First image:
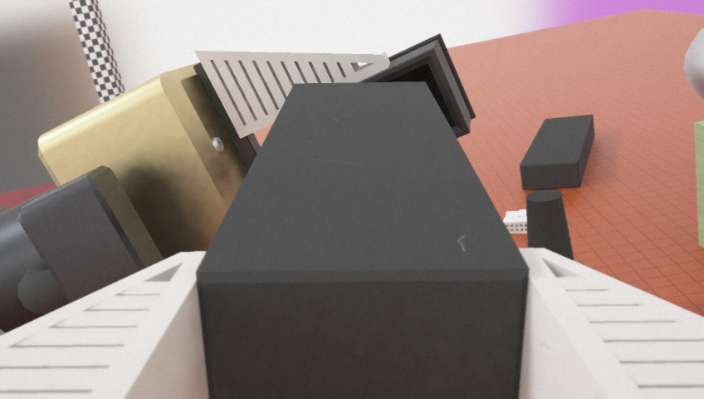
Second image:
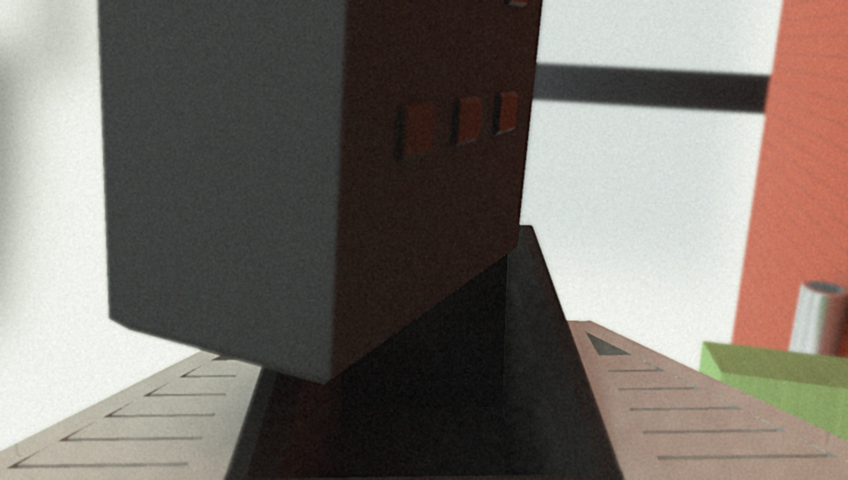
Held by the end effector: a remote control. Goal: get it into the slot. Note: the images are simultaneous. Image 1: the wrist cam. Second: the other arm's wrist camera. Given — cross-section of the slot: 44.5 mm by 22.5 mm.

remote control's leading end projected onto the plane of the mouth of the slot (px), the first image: (362, 109)
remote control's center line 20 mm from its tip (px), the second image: (362, 74)
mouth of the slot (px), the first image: (379, 123)
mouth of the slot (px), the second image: (421, 319)
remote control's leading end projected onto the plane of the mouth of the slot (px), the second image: (354, 336)
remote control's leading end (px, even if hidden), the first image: (359, 112)
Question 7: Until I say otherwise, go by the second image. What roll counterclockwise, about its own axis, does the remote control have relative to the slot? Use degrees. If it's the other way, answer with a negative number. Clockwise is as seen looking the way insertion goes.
-25
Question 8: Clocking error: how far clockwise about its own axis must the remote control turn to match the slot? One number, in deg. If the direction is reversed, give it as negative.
-25
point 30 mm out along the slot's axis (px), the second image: (417, 19)
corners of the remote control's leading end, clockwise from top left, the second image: (129, 330), (368, 230), (505, 255), (323, 384)
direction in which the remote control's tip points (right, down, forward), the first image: [0.01, -0.34, 0.94]
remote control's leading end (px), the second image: (352, 285)
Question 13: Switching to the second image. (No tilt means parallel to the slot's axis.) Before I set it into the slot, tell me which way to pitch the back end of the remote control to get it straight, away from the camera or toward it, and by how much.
Toward the camera by 8°
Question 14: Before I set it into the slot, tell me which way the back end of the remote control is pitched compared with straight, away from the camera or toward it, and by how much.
Away from the camera by 8°
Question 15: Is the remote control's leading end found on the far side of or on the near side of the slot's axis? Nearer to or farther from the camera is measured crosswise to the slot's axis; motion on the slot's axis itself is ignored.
near side
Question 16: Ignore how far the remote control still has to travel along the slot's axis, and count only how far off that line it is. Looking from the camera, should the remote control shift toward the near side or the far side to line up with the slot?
Far side
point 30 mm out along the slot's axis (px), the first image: (366, 145)
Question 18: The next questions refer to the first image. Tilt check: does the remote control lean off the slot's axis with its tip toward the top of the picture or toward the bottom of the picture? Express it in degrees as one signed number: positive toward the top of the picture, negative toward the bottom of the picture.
+1
